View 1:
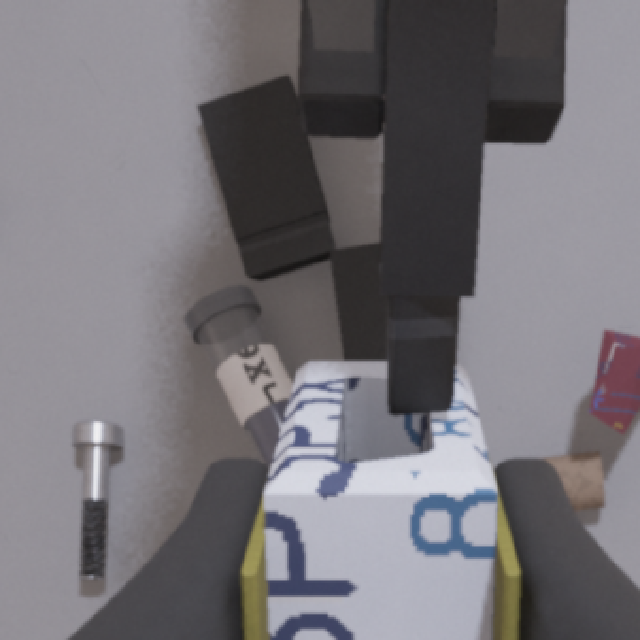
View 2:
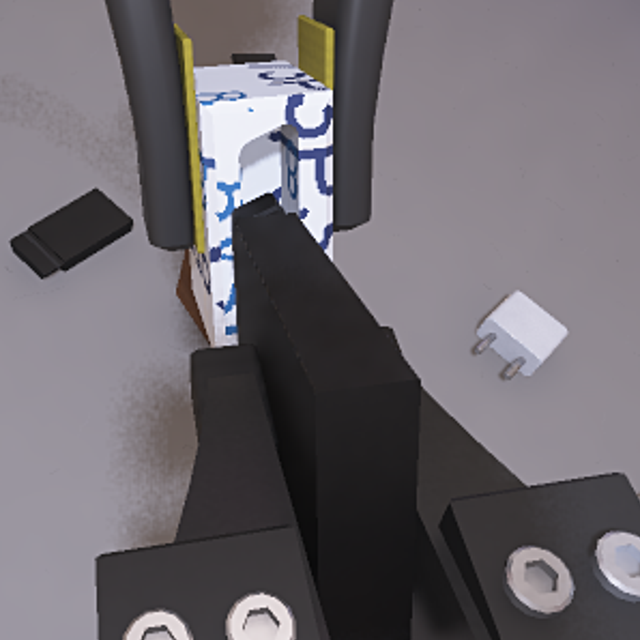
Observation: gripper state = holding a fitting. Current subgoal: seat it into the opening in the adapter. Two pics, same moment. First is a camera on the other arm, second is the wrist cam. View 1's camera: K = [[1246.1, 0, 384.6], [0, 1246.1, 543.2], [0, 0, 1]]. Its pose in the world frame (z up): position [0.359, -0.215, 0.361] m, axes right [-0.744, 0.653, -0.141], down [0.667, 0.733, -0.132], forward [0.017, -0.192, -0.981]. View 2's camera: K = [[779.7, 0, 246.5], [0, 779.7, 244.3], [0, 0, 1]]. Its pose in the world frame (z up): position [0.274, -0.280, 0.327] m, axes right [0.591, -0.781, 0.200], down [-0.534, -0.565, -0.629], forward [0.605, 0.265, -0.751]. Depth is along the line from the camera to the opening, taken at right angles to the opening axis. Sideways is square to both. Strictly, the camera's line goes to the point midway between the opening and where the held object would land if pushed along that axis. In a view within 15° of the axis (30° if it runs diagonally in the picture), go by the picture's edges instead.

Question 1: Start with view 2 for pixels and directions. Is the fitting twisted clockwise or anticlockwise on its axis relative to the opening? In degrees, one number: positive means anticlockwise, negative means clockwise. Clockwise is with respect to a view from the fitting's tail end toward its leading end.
0

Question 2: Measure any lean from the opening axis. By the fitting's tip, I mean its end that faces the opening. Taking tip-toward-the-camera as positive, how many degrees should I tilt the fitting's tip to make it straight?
2 degrees

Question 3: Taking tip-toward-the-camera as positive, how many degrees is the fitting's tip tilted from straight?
-2 degrees

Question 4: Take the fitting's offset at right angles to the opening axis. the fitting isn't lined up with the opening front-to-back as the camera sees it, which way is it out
back, away from the camera

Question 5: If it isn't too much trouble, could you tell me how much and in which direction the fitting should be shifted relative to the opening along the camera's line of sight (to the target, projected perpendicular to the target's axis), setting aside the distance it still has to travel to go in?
5.8 mm toward the camera

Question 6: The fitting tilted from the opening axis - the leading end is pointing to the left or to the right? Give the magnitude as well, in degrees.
right, 1 degree

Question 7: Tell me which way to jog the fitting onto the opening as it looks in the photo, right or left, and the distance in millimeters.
Right, 6.7 millimeters

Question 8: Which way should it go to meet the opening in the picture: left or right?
Right
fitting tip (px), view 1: (417, 378)
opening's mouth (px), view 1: (385, 414)
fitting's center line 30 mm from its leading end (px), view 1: (431, 83)
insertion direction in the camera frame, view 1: [0.00, 0.93, 0.37]
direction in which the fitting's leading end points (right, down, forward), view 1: [-0.03, 0.92, 0.39]
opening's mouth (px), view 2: (271, 223)
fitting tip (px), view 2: (253, 277)
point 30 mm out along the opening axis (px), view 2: (327, 308)
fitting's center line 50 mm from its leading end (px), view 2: (342, 472)
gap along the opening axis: 1.7 mm
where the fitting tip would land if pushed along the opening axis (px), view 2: (251, 273)
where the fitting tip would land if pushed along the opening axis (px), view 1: (417, 393)
